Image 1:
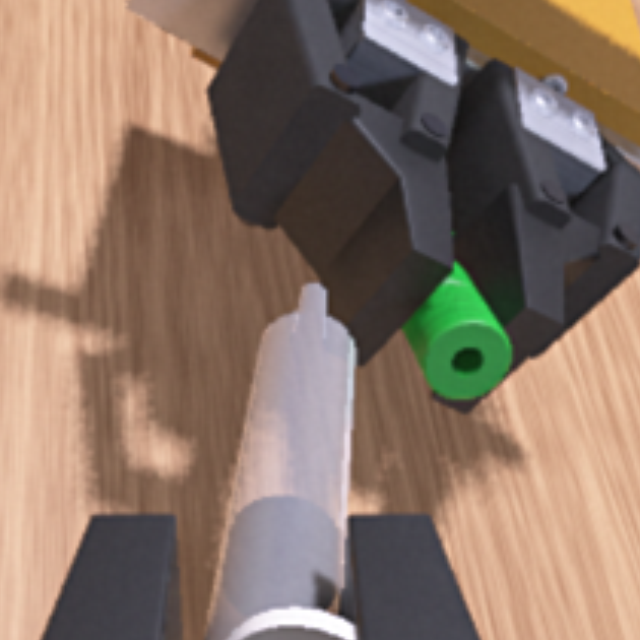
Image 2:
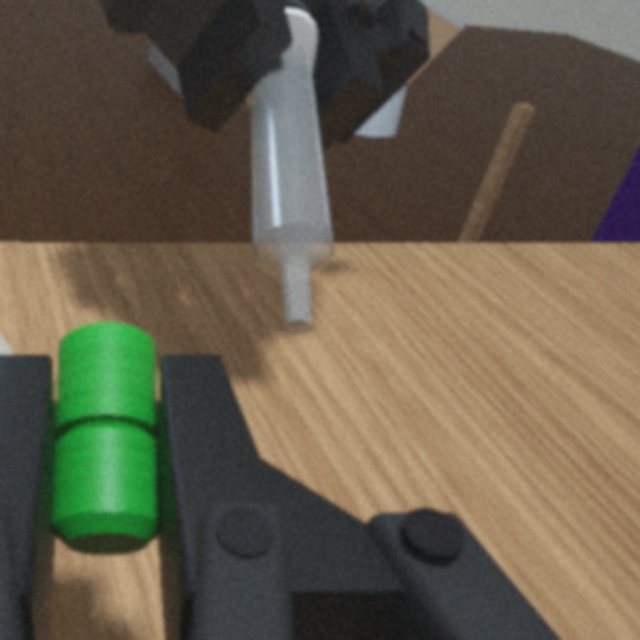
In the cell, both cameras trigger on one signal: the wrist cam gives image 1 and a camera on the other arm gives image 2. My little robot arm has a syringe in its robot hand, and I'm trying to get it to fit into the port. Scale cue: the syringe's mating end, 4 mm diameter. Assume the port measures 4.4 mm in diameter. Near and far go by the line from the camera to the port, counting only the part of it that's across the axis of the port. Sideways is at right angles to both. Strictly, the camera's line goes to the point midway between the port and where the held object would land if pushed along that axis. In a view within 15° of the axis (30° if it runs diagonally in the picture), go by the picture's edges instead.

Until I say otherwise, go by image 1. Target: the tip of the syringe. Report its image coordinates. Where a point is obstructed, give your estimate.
(313, 294)
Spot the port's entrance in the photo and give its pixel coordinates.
(467, 361)
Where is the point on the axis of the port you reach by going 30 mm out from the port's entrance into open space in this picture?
(539, 489)
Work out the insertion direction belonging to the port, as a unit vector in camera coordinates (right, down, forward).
[-0.10, -0.49, 0.87]
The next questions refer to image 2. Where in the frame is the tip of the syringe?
(298, 327)
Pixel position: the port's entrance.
(106, 345)
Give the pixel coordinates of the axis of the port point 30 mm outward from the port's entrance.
(106, 167)
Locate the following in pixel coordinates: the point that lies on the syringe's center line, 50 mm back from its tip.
(282, 108)
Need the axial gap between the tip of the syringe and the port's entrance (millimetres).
2.5 mm
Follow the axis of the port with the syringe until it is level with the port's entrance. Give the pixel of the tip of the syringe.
(301, 345)
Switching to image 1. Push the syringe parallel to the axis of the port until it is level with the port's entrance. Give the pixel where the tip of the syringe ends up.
(311, 286)
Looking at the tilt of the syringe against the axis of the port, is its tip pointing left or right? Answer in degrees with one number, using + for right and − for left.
11.9
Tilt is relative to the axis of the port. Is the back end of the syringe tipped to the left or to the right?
left
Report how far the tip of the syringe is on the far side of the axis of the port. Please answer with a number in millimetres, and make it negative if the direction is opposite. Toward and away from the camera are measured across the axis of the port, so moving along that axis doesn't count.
-19.6
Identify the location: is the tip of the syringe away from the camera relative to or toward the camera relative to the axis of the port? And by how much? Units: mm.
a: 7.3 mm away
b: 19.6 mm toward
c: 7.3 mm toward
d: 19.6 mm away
b
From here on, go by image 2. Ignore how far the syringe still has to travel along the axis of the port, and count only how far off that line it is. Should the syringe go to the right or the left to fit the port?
It should go to the left.
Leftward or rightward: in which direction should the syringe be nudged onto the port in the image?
Leftward
